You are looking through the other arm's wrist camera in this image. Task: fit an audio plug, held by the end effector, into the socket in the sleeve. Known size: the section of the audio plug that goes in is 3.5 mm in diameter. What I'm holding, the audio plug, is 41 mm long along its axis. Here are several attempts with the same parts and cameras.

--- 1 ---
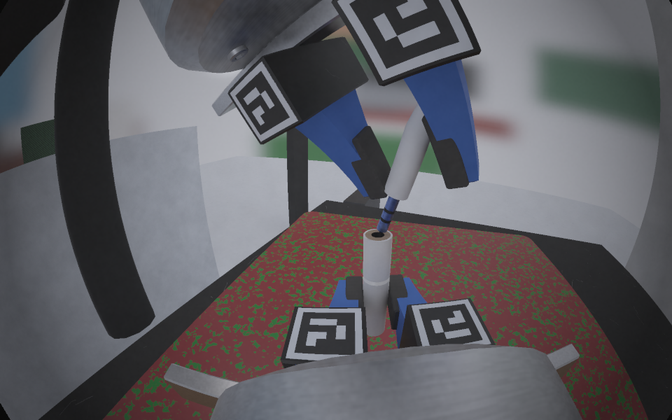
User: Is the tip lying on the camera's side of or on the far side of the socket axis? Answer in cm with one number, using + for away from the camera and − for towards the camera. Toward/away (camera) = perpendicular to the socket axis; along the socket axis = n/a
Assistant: 0.21

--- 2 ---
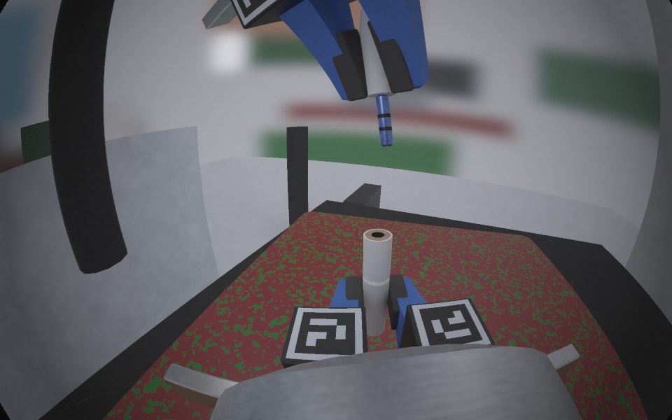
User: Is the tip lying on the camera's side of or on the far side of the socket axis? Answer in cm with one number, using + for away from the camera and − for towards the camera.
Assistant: -0.21

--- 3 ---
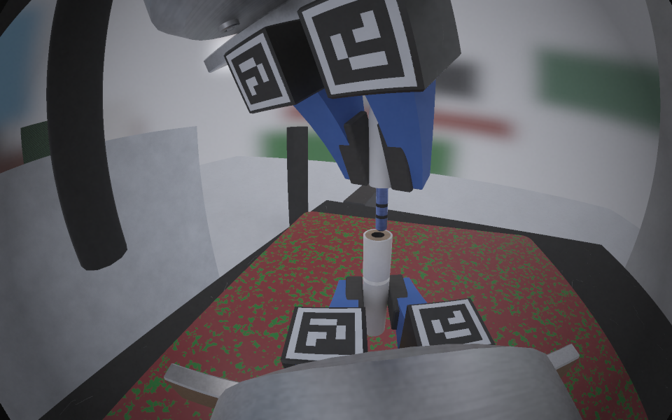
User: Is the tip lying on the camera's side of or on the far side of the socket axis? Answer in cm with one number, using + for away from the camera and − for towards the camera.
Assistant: -0.08

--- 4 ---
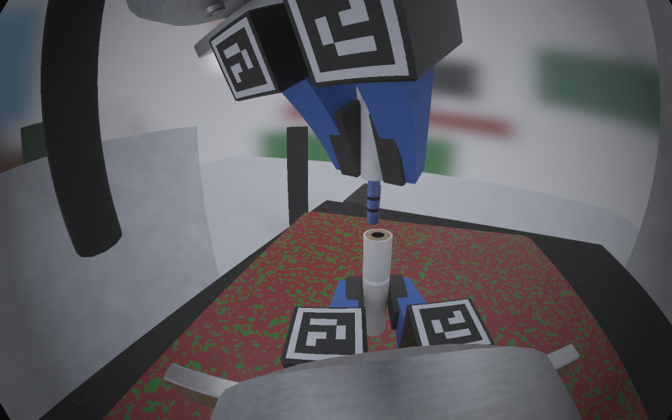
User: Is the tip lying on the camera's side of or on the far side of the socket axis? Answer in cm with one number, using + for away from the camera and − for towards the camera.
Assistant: -0.27

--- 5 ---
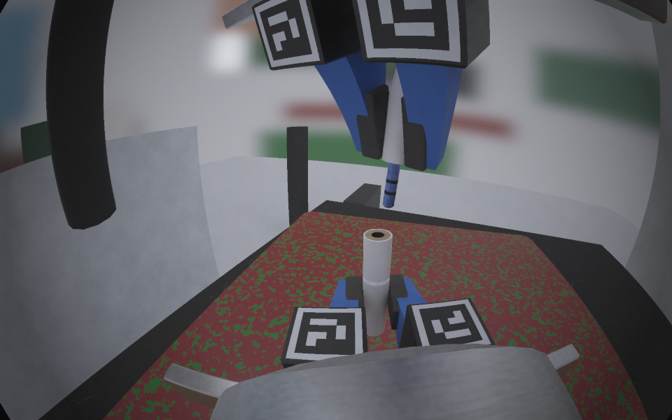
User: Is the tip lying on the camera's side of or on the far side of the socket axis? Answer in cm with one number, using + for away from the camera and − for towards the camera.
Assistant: 0.08

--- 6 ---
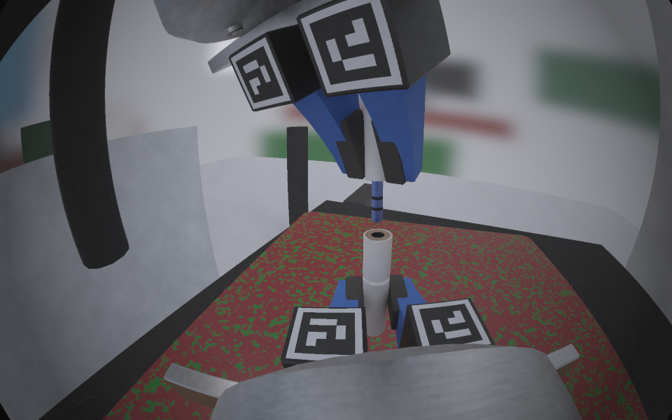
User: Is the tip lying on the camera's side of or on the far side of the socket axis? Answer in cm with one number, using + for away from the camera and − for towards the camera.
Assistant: 0.35
